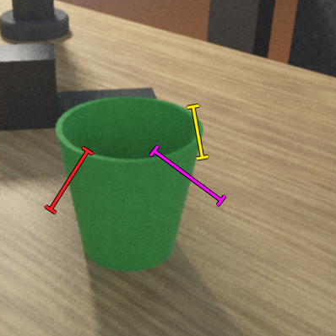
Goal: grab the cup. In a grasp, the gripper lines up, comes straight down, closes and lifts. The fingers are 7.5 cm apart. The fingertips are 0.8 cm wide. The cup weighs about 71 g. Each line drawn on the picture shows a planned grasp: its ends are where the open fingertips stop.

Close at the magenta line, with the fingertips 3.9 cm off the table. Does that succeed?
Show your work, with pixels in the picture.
Open fingertips: (154, 150) and (221, 200)
Way in: clear.
The fingers overlap it by 4.6 cm from their tips.
They meet a corner or a slope.
That's too steep for friction to hold.
Answer: No.
